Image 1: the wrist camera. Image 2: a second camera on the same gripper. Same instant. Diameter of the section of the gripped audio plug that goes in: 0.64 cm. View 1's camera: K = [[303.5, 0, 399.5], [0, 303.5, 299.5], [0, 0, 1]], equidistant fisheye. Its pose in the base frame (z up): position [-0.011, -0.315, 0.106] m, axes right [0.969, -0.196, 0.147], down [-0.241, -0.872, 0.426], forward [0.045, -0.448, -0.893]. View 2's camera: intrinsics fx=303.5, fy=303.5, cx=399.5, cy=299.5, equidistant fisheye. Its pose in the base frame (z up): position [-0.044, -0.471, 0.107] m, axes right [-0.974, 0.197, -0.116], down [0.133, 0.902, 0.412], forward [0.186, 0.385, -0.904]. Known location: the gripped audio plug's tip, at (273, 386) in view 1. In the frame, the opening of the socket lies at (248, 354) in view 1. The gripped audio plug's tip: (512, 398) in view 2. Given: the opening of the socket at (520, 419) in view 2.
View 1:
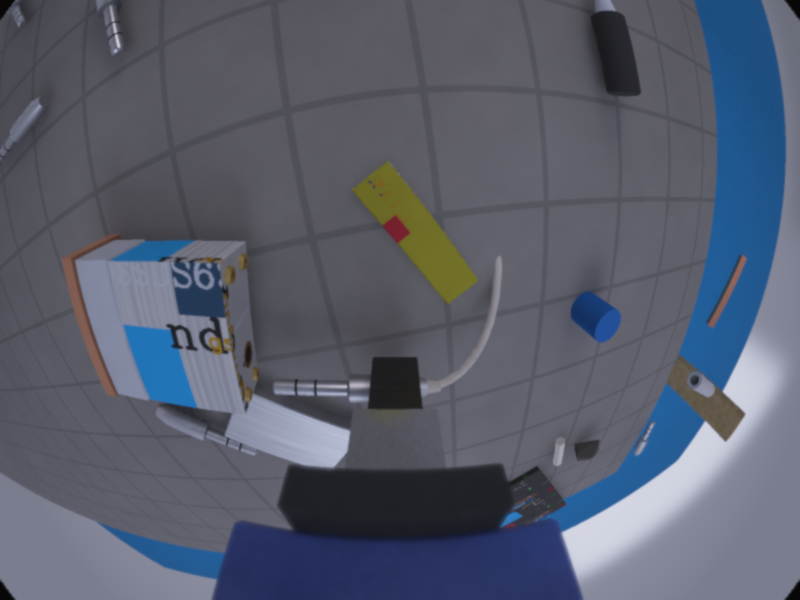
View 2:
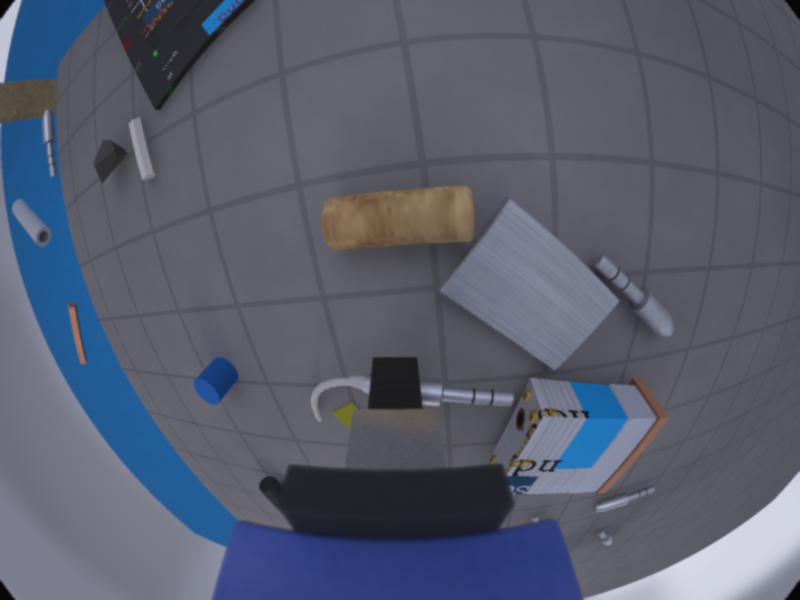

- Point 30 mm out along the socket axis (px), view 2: (455, 412)

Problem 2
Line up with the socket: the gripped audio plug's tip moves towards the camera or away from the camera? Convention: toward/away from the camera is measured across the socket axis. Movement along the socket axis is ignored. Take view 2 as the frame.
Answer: Away
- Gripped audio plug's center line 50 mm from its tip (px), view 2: (389, 386)

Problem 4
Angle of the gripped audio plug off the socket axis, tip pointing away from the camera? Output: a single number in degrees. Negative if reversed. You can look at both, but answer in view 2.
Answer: -1
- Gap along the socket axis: 9.1 mm

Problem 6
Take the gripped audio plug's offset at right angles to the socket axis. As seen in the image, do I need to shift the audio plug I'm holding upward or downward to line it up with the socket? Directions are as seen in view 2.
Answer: downward
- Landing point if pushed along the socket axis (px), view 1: (251, 384)
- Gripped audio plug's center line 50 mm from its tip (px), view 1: (400, 387)
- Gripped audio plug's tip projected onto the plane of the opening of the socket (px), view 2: (532, 400)
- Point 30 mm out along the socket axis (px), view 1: (326, 359)

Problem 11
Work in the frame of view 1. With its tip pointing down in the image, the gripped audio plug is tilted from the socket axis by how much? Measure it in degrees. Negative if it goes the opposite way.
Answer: 1

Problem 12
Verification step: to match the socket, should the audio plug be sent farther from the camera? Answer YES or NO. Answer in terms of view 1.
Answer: NO
